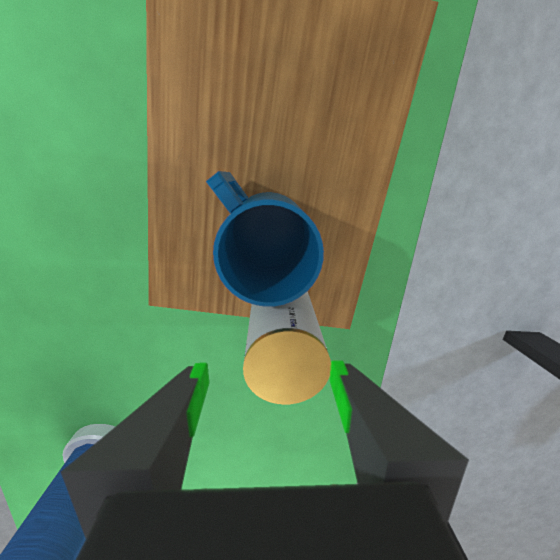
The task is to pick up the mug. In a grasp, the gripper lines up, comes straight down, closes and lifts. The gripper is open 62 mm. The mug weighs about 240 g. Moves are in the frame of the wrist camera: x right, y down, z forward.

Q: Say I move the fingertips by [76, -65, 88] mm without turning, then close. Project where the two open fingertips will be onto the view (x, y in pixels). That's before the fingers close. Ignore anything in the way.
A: [328, 258] and [402, 258]

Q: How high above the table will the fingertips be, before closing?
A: 75 mm

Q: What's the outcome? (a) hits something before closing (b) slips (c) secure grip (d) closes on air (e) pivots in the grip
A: a

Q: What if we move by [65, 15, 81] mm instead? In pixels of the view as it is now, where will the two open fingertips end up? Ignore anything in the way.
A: [315, 357] and [392, 356]

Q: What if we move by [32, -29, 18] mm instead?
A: [273, 311] and [380, 310]

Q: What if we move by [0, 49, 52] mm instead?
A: [227, 419] and [316, 417]

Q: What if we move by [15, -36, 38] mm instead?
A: [247, 296] and [343, 296]
